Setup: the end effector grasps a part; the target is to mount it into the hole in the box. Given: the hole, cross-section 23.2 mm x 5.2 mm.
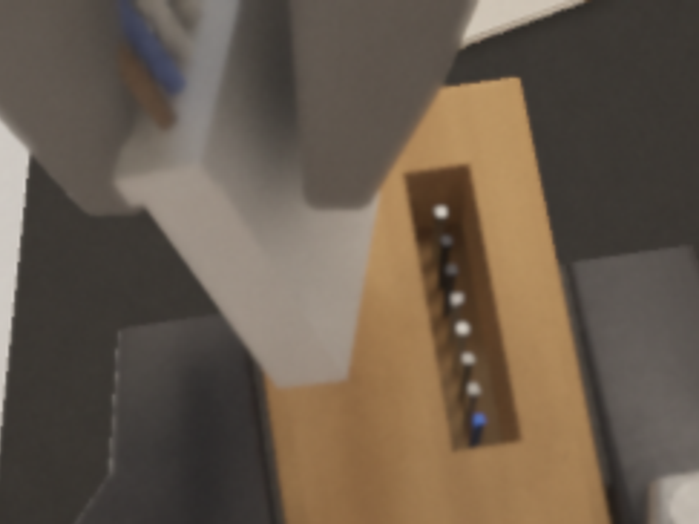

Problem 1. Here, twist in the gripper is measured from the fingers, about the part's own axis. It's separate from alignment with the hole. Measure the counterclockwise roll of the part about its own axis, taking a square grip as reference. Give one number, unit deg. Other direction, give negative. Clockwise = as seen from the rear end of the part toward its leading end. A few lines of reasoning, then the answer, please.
Across its leading end, its midline runs from (306, 252) to (372, 241)
Square in the fingers, that would run from (306, 257) to (373, 237)
So it's rolled about 9° clockwise
Final answer: -9

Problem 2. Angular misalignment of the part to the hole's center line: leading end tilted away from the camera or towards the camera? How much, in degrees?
Towards, 11°

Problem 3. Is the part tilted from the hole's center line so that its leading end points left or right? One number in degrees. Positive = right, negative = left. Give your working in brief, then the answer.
Leading end at (339, 247)
20 mm back along its center line: (207, 20)
If it were straight, that would be at (335, 57)
The difference has a component of 134.2 px left
At about 17.57 px/mm, that's 134.2 / 17.57 = 7.6 mm
Its rear end leans asin(7.6 / 20) = 22° that way, so its leading end points right
Final answer: 22

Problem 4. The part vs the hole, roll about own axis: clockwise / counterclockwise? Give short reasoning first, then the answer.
Across its leading end, its midline runs from (306, 252) to (372, 241)
Matched to the hole, that would run from (306, 259) to (372, 234)
So it's rolled about 15° clockwise
Final answer: Clockwise

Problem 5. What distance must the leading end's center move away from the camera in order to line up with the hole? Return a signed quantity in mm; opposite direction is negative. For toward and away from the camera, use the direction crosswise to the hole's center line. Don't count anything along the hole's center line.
0.9

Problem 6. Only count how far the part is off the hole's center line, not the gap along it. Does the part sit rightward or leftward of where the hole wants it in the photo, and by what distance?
Leftward, 9.0 mm

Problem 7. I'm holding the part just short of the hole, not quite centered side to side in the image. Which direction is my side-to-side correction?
Rightward.

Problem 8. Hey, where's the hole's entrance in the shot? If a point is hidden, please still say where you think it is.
(461, 303)

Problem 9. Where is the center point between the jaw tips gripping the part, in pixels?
(229, 94)

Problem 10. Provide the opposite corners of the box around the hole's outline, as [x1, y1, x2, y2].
[402, 163, 522, 451]

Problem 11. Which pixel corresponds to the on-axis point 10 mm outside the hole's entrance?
(471, 232)

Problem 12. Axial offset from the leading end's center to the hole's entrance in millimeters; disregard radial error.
8.9 mm

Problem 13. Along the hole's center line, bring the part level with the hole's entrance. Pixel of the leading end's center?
(340, 309)
